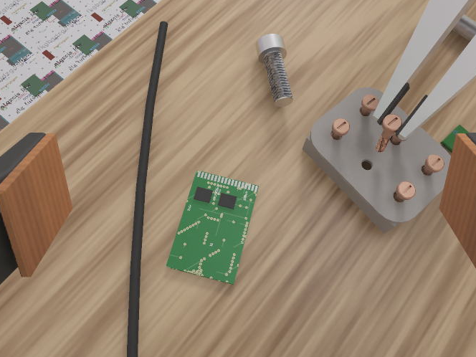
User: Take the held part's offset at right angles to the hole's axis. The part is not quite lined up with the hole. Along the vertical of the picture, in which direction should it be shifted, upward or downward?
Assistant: Downward
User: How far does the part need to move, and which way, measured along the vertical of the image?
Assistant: 7.4 mm toward the bottom
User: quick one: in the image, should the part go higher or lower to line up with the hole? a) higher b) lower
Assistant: b
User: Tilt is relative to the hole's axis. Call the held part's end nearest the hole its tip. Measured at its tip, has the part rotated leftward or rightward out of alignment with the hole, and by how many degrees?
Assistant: Rightward, 6°
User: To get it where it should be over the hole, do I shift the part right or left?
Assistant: left
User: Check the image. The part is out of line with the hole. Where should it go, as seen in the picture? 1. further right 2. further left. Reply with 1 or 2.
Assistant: 2
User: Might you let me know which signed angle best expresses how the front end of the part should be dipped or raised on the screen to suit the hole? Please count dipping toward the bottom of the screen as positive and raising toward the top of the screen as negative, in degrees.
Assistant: -2°
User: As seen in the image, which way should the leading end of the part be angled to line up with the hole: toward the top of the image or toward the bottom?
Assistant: top
